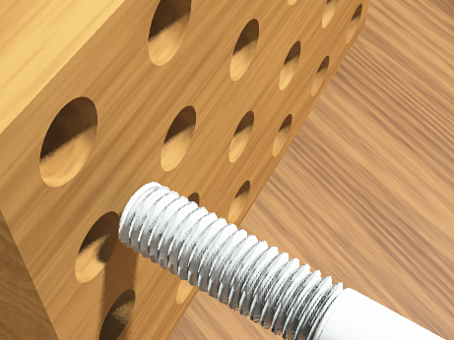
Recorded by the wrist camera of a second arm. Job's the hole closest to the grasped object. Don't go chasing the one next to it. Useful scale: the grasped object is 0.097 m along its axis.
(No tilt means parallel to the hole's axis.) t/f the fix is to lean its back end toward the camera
false

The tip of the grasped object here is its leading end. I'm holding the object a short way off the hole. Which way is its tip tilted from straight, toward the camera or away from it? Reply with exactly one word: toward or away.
away

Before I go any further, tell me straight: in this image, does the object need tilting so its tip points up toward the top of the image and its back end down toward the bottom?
No

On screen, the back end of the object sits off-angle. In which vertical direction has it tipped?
Down

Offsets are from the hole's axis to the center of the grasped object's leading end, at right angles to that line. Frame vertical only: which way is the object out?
Toward the top

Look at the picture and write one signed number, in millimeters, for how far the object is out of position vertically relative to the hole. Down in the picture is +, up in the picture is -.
-10.5 mm

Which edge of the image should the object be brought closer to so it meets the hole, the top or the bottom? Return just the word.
bottom

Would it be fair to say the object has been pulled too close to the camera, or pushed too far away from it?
pushed
